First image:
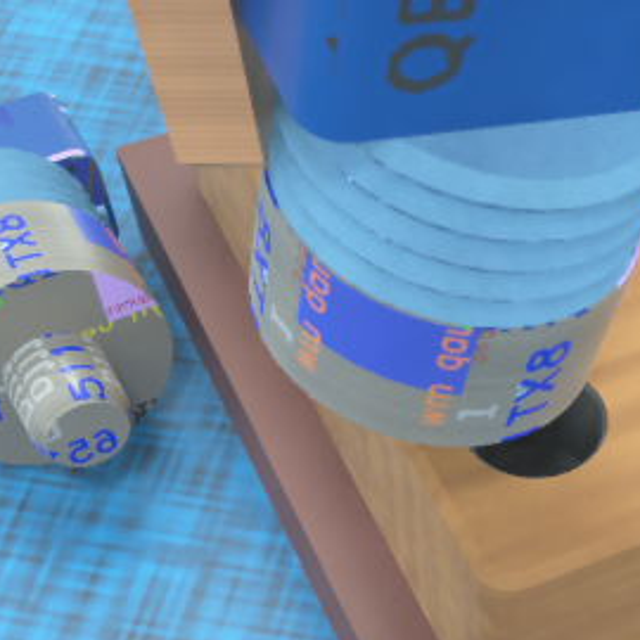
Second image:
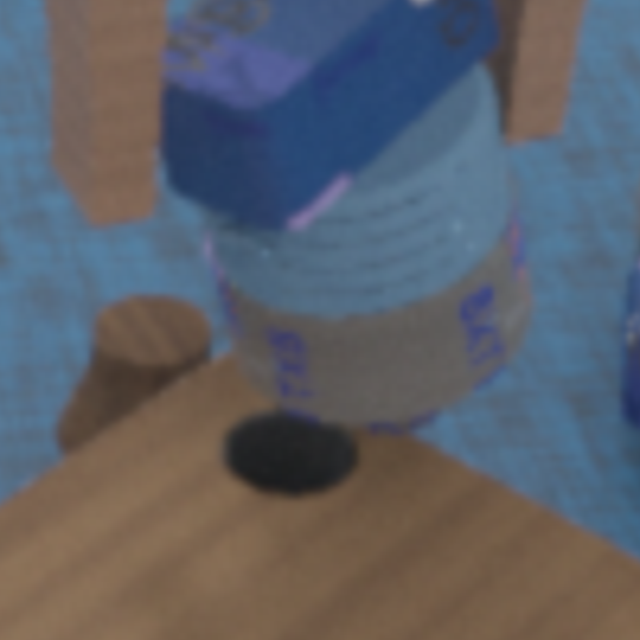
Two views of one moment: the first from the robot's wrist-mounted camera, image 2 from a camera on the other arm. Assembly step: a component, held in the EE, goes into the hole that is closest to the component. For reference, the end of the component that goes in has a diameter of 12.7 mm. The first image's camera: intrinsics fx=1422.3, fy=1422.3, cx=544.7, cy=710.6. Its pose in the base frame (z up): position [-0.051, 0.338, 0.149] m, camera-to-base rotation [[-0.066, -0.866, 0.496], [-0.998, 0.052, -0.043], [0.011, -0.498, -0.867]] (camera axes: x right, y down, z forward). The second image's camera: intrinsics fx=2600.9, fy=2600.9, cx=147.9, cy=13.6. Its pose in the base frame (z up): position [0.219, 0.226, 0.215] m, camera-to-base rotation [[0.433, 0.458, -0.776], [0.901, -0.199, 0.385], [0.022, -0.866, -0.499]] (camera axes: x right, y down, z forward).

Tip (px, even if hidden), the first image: (405, 393)
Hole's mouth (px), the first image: (534, 420)
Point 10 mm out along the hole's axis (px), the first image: (534, 344)
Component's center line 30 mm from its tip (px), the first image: (471, 133)
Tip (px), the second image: (398, 399)
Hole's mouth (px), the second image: (289, 451)
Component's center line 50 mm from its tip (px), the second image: (314, 5)
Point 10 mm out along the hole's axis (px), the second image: (294, 373)
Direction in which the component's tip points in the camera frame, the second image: [0.21, 0.81, 0.55]
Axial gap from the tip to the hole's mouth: 3.4 mm
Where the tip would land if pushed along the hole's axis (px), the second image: (396, 425)
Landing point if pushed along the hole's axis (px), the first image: (407, 418)
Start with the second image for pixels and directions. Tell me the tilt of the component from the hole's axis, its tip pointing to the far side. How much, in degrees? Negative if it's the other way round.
6.0
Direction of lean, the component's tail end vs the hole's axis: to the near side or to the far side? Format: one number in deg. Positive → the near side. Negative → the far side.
6.0
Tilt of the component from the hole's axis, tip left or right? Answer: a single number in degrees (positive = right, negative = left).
12.6
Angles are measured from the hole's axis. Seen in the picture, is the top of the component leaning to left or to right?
left
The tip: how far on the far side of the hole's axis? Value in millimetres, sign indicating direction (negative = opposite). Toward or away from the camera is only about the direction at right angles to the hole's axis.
5.7
